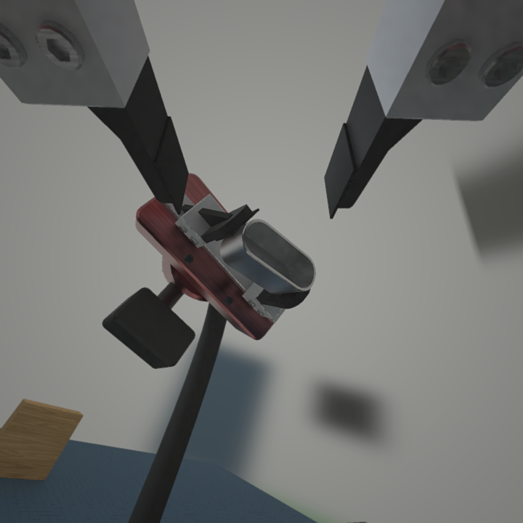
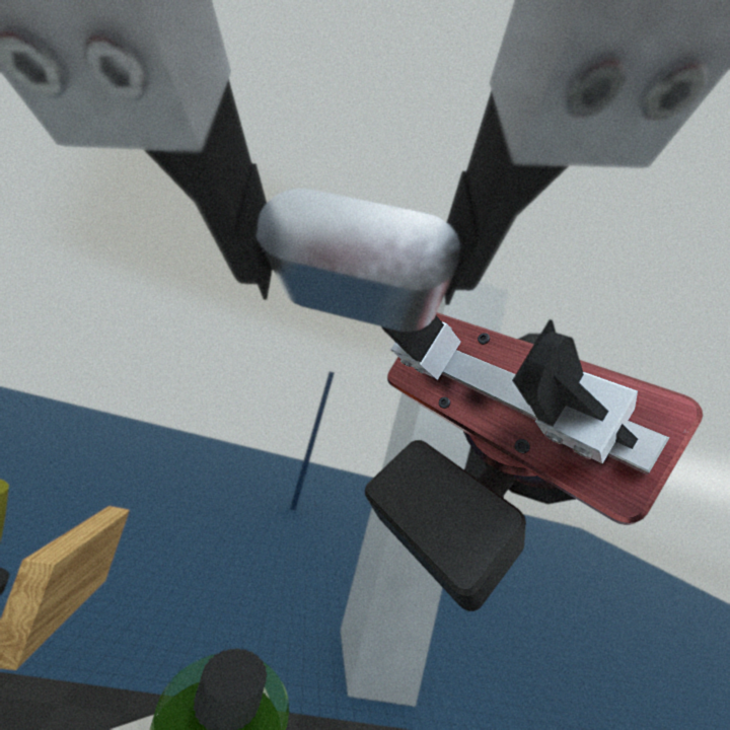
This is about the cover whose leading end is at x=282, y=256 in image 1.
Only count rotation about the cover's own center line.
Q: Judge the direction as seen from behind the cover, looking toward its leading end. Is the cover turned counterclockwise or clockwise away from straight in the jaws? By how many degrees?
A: clockwise, 14.6°
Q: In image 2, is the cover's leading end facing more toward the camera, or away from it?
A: away
